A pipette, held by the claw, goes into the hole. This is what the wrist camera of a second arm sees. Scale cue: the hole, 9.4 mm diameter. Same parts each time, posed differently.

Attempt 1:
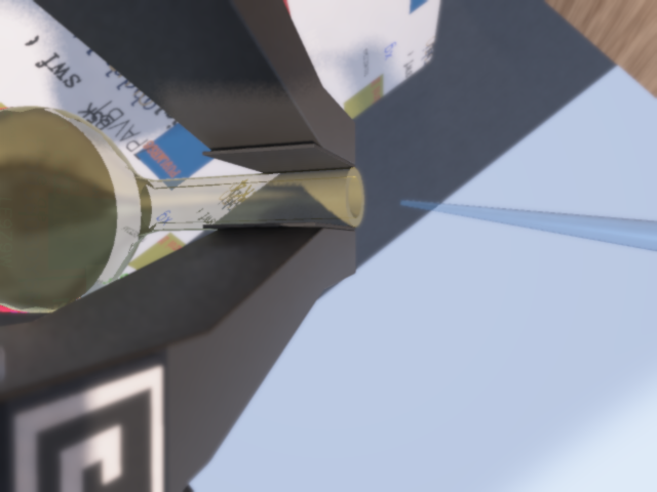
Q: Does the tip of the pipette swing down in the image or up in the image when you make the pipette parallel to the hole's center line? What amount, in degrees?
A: down, 9.4°

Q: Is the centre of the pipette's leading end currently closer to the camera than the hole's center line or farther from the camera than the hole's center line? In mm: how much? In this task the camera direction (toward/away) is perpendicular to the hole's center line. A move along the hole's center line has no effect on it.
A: closer, 2.4 mm
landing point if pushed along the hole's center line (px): (351, 204)
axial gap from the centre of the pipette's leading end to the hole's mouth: 11.0 mm

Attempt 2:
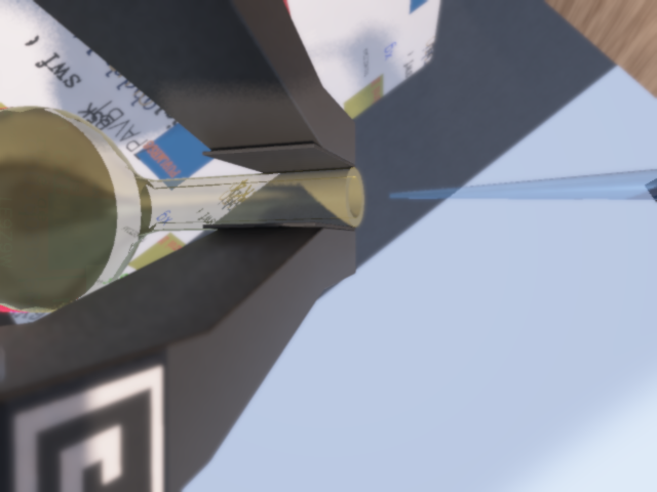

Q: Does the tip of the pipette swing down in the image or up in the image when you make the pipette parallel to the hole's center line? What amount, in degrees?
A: 0.0°

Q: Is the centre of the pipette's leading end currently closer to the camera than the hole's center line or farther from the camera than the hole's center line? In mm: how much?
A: 0.0 mm
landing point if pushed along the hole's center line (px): (355, 197)
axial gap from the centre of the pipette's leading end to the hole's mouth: 8.0 mm
